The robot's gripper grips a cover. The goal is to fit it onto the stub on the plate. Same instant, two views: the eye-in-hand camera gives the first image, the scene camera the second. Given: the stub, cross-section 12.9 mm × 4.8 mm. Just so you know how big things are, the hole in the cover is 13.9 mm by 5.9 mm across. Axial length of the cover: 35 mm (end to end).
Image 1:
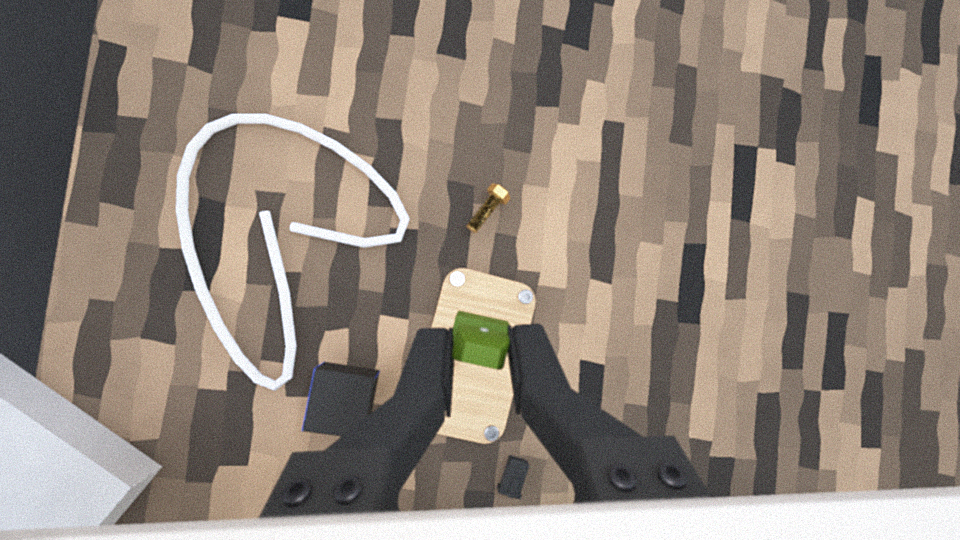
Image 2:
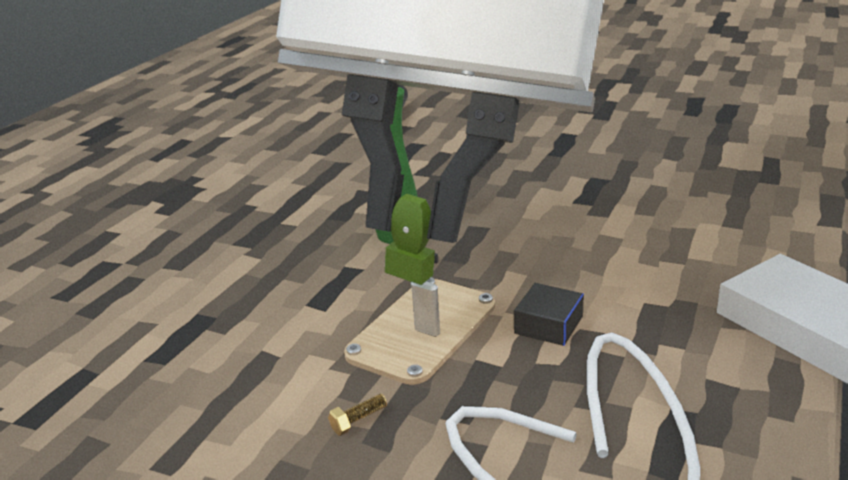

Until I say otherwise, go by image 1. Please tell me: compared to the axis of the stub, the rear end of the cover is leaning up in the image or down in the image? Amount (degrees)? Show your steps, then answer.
Leading end at (480, 330)
30 mm back along its center line: (481, 350)
If it were straight, that would be at (492, 344)
The difference has a component of 6.2 px down in the image
At about 3.75 px/mm, that's 6.2 / 3.75 = 1.7 mm
Its rear end leans asin(1.7 / 30) = 3° that way, so its leading end points up in the image
Final answer: Down, 3°
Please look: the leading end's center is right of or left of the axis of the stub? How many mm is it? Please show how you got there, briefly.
Leading end at (480, 330), stub at (469, 354)
Gap along the axis ≈ 10.3 mm
Pushed straight on, it lands at (477, 326)
Its miss has a component of 7.6 px right
Scale that way ≈ 2.65 px/mm
Offset = 7.6 / 2.65 = 2.9 mm
Final answer: Right, 2.9 mm
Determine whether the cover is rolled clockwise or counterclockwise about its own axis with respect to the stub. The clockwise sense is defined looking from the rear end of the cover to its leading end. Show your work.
Across its leading end, its midline runs from (454, 324) to (505, 335)
Matched to the stub, that would run from (454, 323) to (505, 336)
So it's rolled about 2° counterclockwise
Final answer: Counterclockwise
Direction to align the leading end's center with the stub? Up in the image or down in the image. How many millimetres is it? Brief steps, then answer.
Leading end at (480, 330), stub at (469, 354)
Gap along the axis ≈ 10.3 mm
Pushed straight on, it lands at (477, 326)
Its miss has a component of 28.3 px up in the image
Scale that way ≈ 2.68 px/mm
Offset = 28.3 / 2.68 = 10.6 mm
Final answer: Down, 10.6 mm
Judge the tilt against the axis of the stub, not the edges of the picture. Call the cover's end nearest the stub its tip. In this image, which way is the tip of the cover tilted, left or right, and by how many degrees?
Right, 6 degrees
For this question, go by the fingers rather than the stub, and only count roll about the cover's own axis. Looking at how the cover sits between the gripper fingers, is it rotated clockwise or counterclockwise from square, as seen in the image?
Clockwise
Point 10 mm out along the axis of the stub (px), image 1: (471, 360)
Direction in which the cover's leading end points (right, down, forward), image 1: [-0.01, -0.02, 1.00]
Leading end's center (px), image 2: (408, 274)
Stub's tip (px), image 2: (424, 282)
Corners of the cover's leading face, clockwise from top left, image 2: (383, 272), (396, 263), (433, 275), (421, 286)
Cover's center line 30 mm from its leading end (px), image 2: (412, 210)
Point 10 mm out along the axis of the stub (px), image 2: (422, 263)
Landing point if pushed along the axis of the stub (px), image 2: (410, 294)
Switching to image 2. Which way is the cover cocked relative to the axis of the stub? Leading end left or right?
Left
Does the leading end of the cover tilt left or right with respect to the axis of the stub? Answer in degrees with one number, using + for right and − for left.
-7
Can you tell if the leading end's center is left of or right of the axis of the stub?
Left
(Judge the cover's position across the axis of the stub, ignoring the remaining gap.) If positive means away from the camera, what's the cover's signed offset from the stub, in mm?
-8.9 mm
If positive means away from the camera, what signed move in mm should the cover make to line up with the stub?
+8.9 mm
